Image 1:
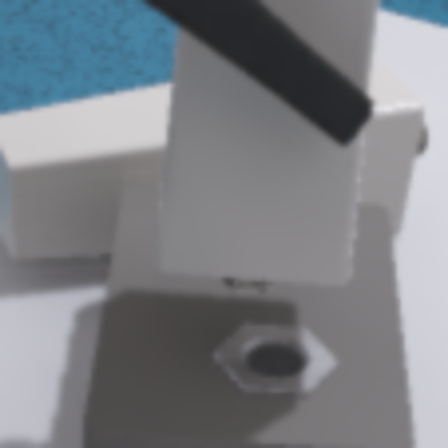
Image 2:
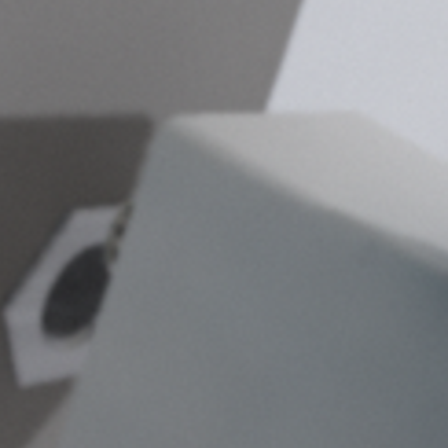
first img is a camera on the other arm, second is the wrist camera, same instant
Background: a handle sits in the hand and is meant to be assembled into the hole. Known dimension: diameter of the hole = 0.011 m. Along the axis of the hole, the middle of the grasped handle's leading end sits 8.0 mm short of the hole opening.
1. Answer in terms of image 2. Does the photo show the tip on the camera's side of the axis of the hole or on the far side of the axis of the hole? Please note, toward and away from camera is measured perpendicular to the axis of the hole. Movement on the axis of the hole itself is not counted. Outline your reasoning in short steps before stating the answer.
Image 2: tip at (137,230), hole at (84,296)
Image 1: tip at (247,279), hole at (275,356)
Let g be the gap along the axis, d the offset away from image 2's camera, and s the offset downward in image 2
s ≈ -8.3 mm
In image 2 it looks 0.9 mm out along the axis: 0.84 g + 0.55 d + 0.02 s = 0.9
In image 1 it looks -6.9 mm across the axis (right is positive): 0.94 d - 0.34 s = -6.9
Solving: g = 8.0 mm, d = -10.3 mm
Answer: camera's side
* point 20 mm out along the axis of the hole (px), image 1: (288,258)
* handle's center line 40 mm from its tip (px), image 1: (270,60)
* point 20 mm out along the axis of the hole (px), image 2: (230,387)
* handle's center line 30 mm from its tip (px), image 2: (388,376)
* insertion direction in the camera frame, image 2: [-0.77, -0.43, 0.47]
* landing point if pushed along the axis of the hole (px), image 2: (77,196)
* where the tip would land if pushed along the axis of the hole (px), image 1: (243,316)
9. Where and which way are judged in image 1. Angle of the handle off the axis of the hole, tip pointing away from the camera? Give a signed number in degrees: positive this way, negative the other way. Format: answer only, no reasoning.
0
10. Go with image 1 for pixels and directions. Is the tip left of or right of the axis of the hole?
left
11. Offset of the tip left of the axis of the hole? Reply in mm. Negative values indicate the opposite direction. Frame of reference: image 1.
+6.7
